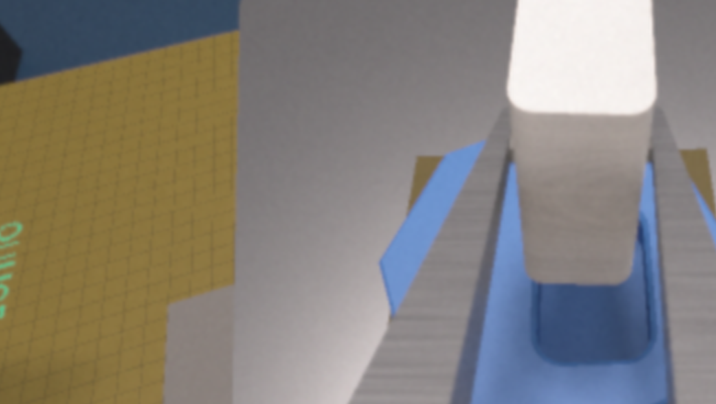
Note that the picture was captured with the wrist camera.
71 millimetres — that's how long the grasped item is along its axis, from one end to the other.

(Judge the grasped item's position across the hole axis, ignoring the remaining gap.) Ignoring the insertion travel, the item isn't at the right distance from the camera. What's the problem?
It's too far from the camera.
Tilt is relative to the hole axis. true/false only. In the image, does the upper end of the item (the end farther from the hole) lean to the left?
false
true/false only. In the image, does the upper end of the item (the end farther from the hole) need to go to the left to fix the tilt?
true
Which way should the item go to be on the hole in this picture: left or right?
right
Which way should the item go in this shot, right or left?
It should go right.
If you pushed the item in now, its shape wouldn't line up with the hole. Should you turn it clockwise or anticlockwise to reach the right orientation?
Turn it anticlockwise.
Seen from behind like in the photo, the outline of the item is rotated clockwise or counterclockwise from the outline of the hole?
clockwise
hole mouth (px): [592, 277]
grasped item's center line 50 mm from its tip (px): [582, 93]
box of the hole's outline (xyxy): [535, 205, 653, 361]
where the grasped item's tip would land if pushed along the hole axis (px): [582, 267]
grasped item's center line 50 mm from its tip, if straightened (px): [574, 93]
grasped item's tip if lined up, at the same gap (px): [591, 218]
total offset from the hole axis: 4.3 mm
